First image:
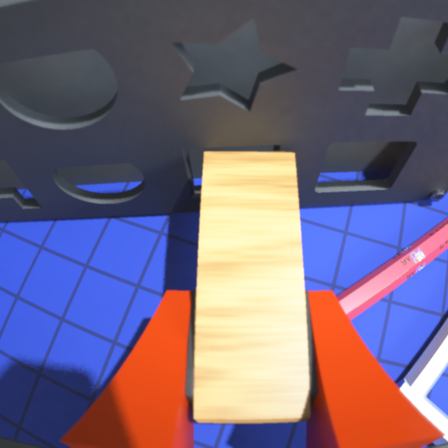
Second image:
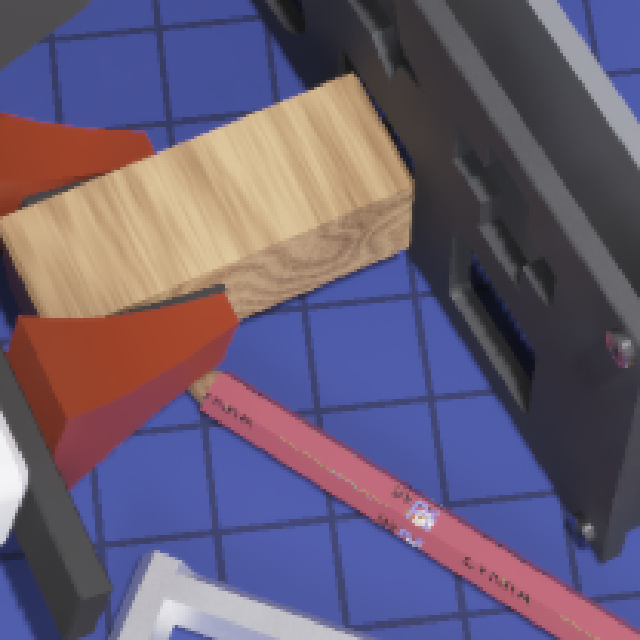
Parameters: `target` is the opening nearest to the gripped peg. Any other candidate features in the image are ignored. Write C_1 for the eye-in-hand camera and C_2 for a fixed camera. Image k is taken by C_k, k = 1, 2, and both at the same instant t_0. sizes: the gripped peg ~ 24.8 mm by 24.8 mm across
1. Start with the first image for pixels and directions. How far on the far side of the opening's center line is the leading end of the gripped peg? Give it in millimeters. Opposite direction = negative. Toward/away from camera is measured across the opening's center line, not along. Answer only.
-0.4
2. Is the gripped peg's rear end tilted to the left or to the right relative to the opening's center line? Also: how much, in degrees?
left, 3.6°
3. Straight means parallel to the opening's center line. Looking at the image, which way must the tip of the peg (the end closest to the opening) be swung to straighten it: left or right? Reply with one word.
left
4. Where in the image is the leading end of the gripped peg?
(248, 174)
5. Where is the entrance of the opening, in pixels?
(232, 173)
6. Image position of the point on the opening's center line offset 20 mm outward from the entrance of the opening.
(235, 233)
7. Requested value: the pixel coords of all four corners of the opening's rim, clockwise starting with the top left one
(186, 151), (276, 147), (270, 192), (194, 196)
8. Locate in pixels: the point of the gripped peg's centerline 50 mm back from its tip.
(249, 343)
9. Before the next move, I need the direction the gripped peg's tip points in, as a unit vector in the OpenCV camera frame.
[-0.01, -0.88, 0.48]
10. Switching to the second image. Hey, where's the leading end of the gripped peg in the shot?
(384, 159)
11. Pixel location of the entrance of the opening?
(375, 137)
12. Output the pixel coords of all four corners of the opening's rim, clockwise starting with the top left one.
(342, 50), (411, 160), (407, 222), (341, 116)
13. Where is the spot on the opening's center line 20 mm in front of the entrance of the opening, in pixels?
(278, 185)
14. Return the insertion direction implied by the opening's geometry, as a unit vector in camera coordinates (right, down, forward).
[0.88, -0.43, 0.22]
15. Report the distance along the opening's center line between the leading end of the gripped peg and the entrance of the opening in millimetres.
0.9 mm
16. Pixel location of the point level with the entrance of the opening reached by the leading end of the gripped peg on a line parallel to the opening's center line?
(388, 157)
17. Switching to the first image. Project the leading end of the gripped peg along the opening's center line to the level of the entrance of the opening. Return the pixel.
(248, 171)
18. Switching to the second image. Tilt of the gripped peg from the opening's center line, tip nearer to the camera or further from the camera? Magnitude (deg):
nearer, 1.4°
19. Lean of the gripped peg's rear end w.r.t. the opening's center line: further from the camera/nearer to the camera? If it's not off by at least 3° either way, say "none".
none
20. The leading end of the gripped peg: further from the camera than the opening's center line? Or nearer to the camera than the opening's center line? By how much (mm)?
nearer, 2.5 mm
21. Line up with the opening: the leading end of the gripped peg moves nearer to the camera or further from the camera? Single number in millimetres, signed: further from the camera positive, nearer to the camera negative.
2.5
